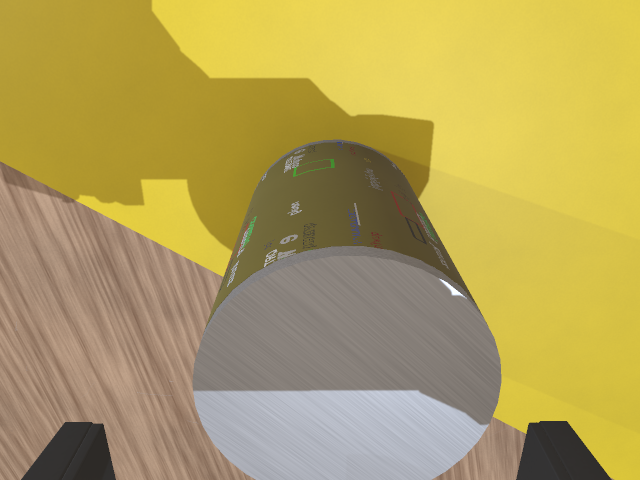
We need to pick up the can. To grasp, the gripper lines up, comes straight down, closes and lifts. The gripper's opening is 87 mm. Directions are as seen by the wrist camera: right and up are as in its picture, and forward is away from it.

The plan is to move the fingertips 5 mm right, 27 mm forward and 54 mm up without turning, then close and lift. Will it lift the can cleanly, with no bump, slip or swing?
No
